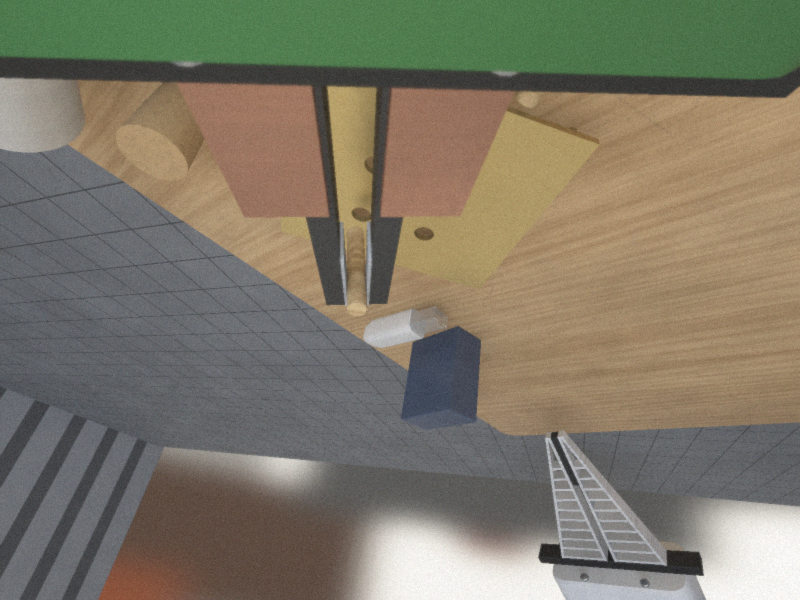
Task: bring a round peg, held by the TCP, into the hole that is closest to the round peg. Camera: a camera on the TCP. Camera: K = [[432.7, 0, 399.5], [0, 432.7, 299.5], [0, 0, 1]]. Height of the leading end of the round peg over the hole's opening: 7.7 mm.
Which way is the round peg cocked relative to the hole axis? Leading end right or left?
Left

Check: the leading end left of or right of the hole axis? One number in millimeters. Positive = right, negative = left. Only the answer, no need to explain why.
0

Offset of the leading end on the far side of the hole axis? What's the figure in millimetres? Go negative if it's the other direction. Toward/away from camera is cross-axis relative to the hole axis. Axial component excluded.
1

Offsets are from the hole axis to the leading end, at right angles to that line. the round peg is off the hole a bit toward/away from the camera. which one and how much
away, 1 mm

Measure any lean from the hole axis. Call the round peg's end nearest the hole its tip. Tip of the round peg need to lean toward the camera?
Yes

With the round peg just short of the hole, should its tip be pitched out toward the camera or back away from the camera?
Out toward the camera
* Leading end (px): (355, 232)
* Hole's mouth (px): (361, 214)
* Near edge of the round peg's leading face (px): (356, 225)
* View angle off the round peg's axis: 39°
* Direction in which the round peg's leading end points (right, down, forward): [-0.08, -0.75, 0.66]
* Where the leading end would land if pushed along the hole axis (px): (359, 216)
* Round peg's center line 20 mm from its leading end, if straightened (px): (343, 276)
